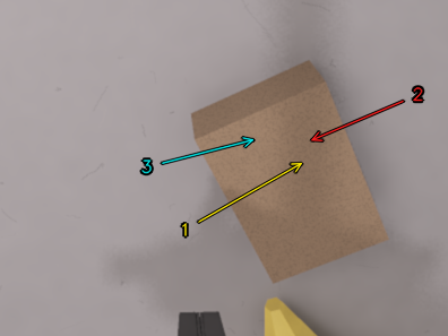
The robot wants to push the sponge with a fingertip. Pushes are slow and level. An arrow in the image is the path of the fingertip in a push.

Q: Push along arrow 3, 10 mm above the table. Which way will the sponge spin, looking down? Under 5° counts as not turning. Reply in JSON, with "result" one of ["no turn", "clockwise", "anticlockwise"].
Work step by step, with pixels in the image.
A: The push goes from [162, 163] to [252, 139].
In the image, it goes mostly right.
The center of mass is at [290, 176]. Projected to the push's height, it's at [288, 172].
The push's line passes above the center of mass.
Pushing right, above the center of mass, turns it clockwise.
Answer: {"result": "clockwise"}
